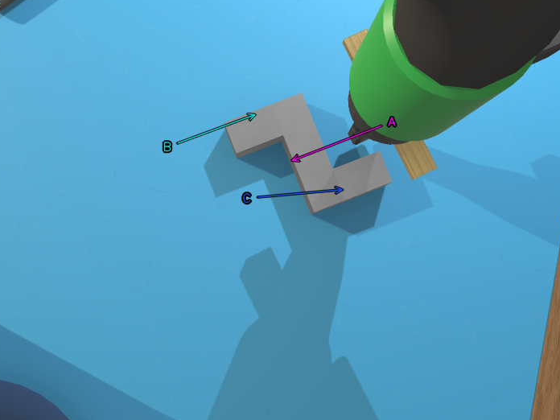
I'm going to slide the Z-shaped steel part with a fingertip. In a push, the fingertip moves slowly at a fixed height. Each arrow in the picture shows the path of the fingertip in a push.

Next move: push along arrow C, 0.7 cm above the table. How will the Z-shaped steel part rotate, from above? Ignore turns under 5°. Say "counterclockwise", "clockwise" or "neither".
counterclockwise
